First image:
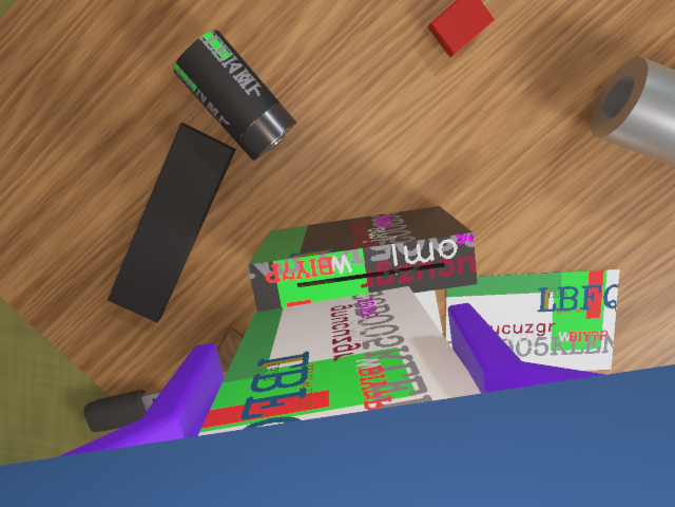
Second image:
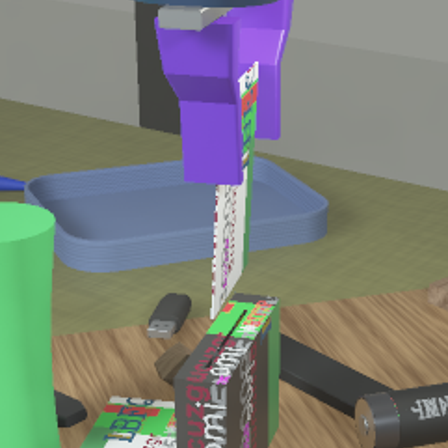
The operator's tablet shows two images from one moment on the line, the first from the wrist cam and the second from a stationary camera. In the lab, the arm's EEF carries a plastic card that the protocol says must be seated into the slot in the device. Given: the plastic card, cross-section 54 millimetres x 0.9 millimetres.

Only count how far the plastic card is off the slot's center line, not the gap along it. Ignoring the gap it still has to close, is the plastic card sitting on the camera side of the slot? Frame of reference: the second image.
No
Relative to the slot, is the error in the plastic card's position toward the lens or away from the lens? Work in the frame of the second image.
Away from the lens
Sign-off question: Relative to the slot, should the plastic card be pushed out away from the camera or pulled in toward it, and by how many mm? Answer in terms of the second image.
In toward the camera, 15.0 mm
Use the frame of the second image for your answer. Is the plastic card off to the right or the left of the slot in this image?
The right
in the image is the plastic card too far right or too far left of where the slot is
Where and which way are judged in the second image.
too far right
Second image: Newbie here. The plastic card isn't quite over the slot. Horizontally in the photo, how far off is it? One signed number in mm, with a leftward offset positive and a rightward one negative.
-1.3 mm
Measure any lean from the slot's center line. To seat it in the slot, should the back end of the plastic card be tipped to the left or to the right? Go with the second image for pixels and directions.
left
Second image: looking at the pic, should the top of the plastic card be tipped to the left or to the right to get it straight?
left
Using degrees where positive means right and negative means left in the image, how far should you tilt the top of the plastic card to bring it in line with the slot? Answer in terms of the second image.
-3°
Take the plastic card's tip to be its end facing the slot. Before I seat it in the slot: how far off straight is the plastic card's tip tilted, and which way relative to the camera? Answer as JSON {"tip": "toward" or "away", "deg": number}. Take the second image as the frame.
{"tip": "away", "deg": 3}
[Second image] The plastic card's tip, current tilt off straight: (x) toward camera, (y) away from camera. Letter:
y
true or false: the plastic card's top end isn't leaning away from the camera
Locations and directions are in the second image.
true
